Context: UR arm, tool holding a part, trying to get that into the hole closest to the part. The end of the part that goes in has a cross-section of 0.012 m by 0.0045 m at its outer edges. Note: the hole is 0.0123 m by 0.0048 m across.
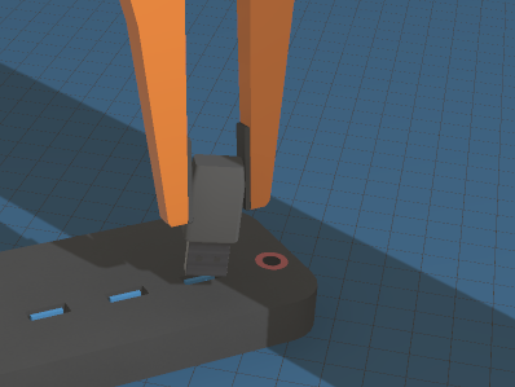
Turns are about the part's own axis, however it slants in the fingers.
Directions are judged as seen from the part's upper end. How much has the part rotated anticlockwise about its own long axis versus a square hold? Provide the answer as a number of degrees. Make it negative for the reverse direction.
-21
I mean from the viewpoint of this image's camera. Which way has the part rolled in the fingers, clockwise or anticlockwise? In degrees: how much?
21 deg clockwise
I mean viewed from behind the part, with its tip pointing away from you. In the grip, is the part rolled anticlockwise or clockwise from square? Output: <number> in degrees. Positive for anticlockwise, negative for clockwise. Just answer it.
-21
